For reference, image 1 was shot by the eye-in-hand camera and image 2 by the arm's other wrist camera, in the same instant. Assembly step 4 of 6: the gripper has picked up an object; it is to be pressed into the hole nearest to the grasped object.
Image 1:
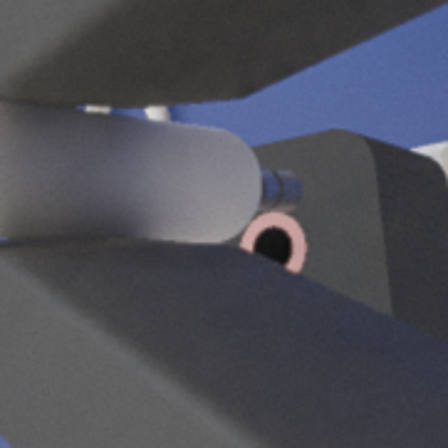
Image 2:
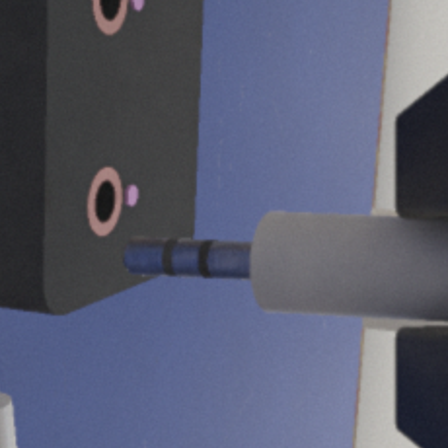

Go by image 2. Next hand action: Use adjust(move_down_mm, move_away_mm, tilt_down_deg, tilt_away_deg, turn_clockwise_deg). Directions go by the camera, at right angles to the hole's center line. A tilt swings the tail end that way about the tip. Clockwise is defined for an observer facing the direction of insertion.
adjust(-4.7, 3.8, 4, 3, 0)
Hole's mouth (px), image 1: (273, 249)
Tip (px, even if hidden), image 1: (287, 191)
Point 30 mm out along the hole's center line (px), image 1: (75, 215)
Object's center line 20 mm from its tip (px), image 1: (172, 182)
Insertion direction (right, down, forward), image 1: [0.58, 0.12, 0.80]
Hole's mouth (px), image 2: (104, 201)
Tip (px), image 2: (129, 255)
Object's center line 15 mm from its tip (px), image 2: (281, 262)
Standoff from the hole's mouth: 5.0 mm
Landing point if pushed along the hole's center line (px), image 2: (79, 249)
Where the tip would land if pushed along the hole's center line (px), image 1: (314, 198)

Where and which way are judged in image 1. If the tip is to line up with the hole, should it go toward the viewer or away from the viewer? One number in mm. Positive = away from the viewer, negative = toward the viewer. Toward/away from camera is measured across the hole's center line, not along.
3.1

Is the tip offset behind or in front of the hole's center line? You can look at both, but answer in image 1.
In front
